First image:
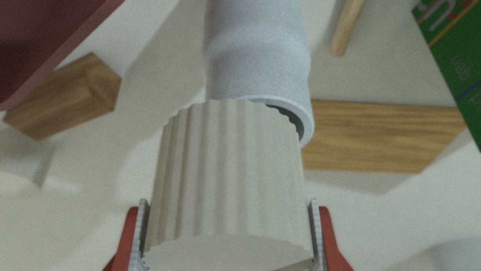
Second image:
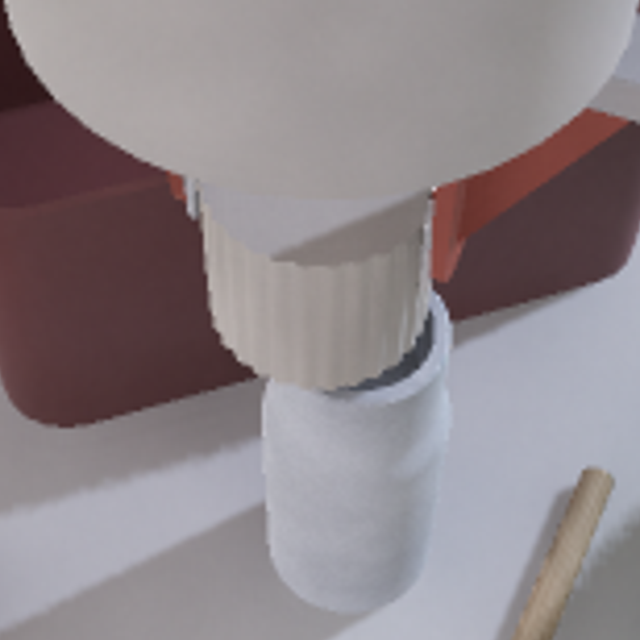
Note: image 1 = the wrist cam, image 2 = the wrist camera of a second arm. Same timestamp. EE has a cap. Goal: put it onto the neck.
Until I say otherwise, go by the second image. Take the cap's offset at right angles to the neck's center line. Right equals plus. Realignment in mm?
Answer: 7.2 mm
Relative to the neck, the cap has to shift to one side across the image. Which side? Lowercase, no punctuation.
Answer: right
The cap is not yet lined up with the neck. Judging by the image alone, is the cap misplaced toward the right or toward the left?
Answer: Toward the left
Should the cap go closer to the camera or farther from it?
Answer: Closer
